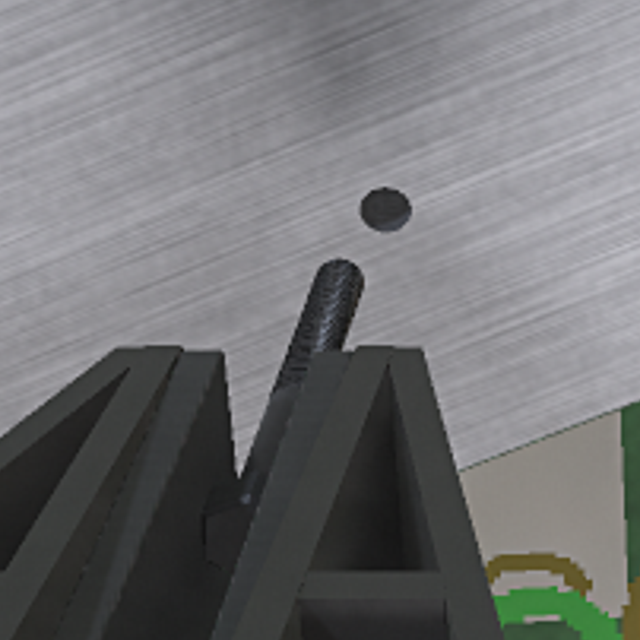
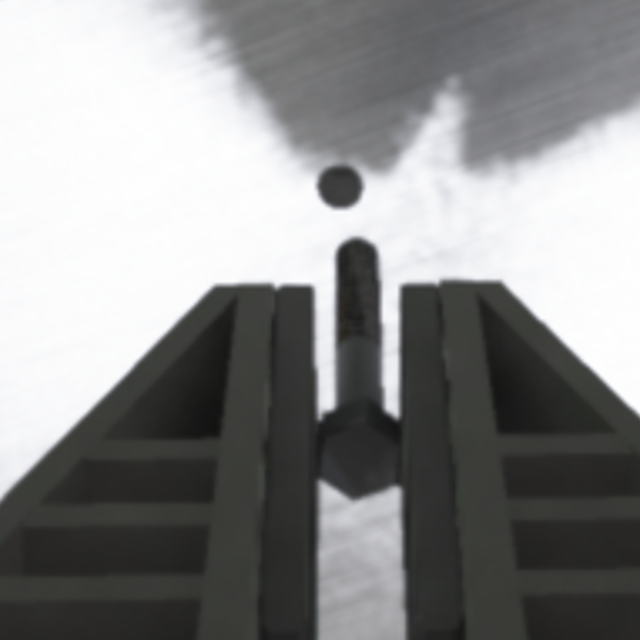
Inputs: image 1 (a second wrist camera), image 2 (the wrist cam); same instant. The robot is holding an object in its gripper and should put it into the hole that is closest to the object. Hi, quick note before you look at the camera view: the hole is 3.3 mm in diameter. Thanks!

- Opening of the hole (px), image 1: [385, 210]
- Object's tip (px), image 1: [340, 279]
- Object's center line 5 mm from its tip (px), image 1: [325, 320]
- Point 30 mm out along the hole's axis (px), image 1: [346, 481]
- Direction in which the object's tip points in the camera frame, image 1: [0.00, -0.40, 0.92]
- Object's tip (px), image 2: [357, 257]
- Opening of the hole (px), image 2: [340, 187]
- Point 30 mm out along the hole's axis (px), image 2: [294, 372]
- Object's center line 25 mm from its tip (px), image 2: [359, 439]
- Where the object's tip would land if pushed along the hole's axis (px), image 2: [369, 200]
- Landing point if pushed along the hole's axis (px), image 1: [354, 198]
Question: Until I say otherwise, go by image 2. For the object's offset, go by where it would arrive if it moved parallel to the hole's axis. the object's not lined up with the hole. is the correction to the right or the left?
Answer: to the left
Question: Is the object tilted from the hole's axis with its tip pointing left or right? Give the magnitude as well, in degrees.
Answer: Left, 5°
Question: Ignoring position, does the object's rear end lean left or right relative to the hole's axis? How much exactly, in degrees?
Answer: Right, 5°
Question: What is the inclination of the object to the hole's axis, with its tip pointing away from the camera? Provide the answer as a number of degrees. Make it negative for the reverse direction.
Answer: -1
